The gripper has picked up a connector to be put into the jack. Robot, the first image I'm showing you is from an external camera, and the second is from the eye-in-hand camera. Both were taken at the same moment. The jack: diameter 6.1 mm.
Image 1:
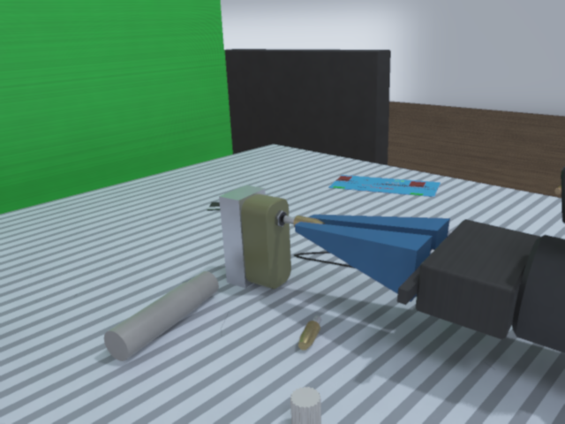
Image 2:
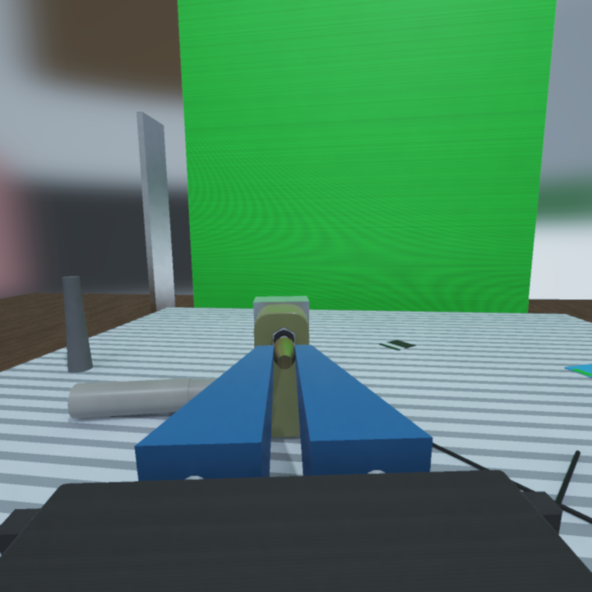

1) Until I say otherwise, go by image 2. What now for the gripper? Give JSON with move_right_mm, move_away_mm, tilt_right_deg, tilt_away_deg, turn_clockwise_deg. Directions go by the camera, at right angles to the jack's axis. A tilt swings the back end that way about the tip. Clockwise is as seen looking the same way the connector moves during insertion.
{"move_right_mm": 0.0, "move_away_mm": 0.3, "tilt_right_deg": 0, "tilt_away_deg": 0, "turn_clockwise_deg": 0}
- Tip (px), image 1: [284, 219]
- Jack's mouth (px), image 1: [282, 218]
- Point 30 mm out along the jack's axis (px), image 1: [316, 226]
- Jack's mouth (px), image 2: [284, 340]
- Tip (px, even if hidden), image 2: [284, 340]
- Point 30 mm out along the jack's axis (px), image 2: [284, 358]
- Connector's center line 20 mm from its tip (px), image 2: [284, 352]
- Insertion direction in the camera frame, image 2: [-0.04, -0.16, 0.99]
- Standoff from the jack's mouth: 2.0 mm
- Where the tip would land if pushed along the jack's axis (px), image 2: [284, 339]
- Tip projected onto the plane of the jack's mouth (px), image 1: [282, 218]
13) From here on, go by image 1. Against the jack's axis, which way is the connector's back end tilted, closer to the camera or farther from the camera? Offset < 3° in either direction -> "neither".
neither
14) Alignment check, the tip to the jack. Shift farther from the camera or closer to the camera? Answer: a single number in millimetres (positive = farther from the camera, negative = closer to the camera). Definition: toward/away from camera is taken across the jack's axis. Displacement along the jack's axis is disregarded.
0.1
